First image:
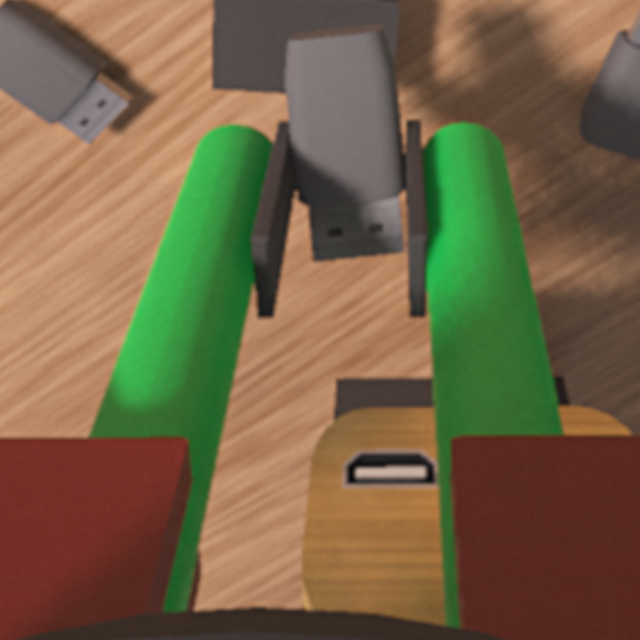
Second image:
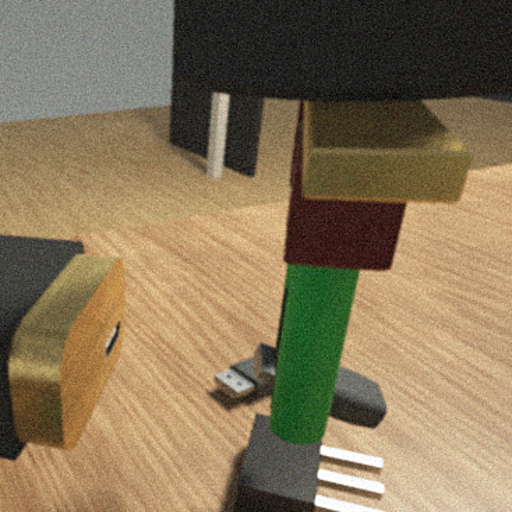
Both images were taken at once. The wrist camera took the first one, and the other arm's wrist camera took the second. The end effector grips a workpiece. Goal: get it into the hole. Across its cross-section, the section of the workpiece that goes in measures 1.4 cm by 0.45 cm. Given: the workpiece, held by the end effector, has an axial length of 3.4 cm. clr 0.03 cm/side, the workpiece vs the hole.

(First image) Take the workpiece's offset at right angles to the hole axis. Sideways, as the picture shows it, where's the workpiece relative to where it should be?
Too far left
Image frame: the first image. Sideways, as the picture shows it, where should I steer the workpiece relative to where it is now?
Further right
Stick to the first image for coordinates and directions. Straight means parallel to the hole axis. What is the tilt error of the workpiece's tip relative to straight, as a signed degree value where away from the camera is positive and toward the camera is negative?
-19°
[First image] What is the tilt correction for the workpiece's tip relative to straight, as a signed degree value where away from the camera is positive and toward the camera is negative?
+19°
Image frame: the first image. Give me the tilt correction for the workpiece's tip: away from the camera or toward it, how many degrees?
Away from the camera, 19°
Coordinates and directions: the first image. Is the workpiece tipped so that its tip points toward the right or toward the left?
Its tip points toward the right.
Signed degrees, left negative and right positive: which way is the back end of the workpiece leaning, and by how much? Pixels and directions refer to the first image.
-5°
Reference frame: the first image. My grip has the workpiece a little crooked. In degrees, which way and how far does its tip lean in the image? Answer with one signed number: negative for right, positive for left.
-5°
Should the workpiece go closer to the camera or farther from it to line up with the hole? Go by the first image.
Closer
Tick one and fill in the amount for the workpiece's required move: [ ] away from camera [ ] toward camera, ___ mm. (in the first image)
Toward camera, 4.2 mm
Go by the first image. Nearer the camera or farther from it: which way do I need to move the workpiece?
Nearer the camera.
